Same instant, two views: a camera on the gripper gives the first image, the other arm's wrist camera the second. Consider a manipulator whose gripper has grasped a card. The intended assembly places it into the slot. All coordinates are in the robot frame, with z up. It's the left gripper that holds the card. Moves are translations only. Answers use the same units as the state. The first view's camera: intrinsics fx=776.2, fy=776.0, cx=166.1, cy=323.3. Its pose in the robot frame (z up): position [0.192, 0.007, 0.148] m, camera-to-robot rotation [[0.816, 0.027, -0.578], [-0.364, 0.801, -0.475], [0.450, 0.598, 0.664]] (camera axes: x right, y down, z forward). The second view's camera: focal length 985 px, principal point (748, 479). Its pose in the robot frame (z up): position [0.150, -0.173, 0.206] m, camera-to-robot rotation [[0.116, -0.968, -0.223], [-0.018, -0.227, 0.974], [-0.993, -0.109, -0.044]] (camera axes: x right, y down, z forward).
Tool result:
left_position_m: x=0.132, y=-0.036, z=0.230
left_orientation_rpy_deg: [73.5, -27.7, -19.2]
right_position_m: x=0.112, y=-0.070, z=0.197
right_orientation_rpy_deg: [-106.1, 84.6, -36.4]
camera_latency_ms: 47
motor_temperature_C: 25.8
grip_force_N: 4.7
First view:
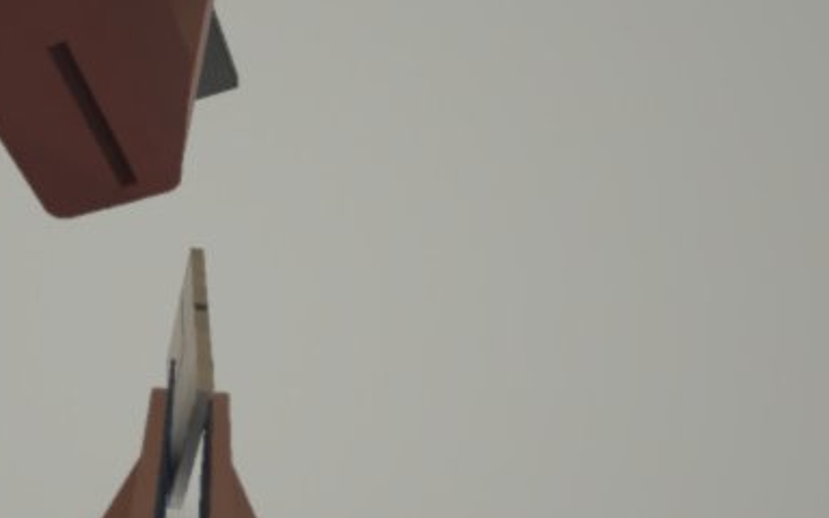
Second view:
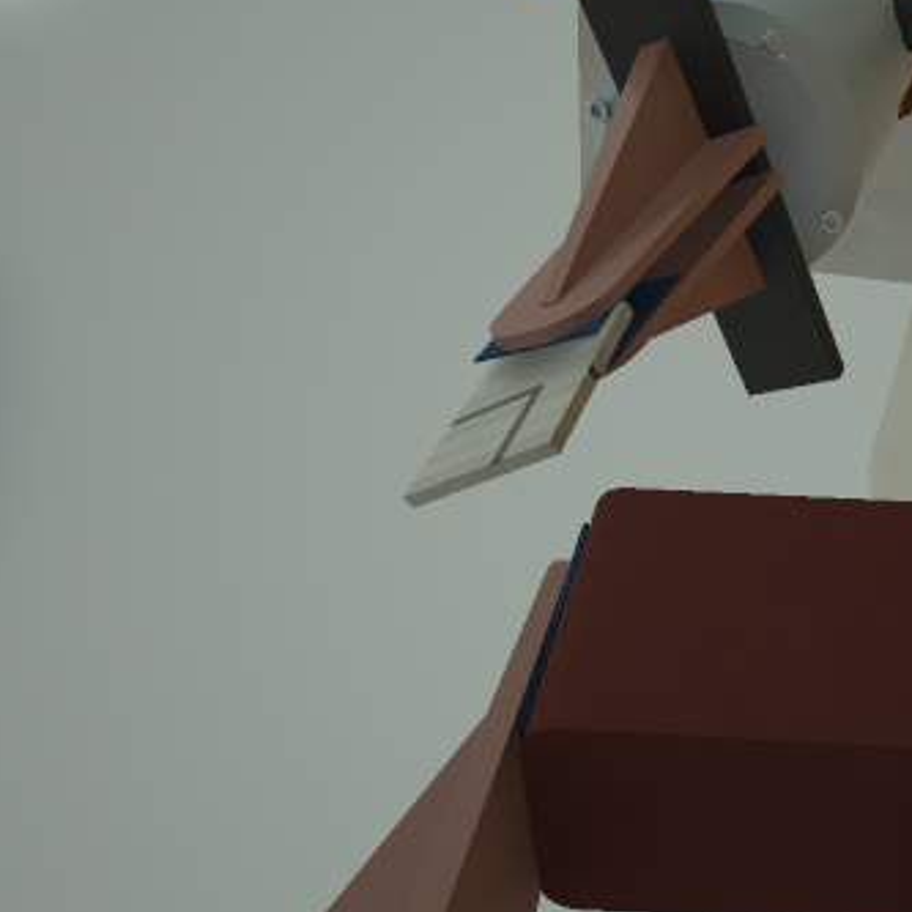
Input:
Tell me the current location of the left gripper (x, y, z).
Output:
x=0.132, y=-0.036, z=0.230

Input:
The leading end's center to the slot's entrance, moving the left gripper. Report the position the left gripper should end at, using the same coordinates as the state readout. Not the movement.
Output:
x=0.130, y=-0.045, z=0.197

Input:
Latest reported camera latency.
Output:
47 ms
